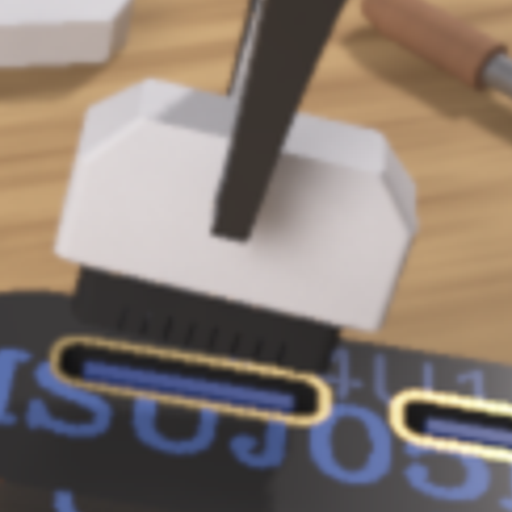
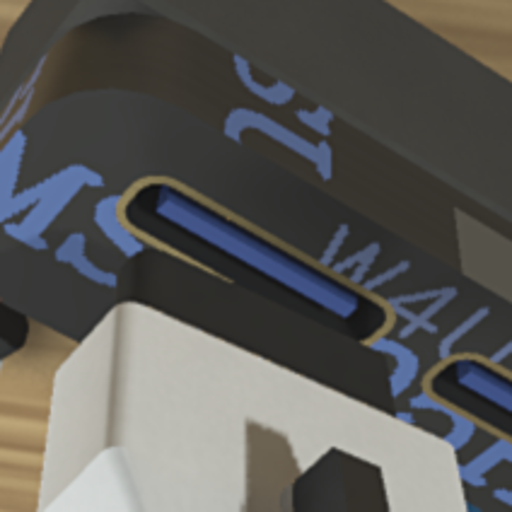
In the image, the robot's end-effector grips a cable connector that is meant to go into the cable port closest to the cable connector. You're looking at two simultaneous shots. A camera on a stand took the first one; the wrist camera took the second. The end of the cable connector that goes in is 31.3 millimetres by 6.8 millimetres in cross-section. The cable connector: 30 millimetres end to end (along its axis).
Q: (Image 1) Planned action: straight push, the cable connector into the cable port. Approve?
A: Not yet. Swing the cable connector's back end 5° left and 3° to the near side, pivoting on its leading end. Then slide it straight in.

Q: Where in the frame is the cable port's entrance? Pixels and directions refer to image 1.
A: [189, 379]

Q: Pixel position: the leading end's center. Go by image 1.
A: [198, 334]

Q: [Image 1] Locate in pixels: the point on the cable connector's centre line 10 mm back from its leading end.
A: [218, 268]

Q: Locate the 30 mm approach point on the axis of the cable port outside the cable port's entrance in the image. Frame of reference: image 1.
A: [225, 181]

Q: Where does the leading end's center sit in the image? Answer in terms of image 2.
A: [256, 320]

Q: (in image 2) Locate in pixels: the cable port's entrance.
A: [258, 265]

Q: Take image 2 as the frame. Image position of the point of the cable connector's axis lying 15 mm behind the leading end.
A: [263, 457]

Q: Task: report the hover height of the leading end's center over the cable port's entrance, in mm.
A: 7.1 mm

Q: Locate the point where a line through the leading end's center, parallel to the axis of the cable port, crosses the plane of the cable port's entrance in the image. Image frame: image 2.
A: [260, 266]

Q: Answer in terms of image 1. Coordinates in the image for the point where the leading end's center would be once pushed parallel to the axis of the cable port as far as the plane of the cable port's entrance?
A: [190, 379]
